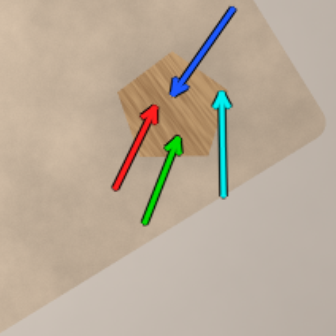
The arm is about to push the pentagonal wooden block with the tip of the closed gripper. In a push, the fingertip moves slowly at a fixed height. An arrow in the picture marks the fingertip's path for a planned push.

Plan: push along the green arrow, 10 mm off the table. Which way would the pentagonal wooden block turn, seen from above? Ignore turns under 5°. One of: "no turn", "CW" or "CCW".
CCW

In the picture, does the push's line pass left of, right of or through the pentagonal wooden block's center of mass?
Right of it

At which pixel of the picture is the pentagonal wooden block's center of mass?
(172, 110)

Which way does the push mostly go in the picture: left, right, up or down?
up
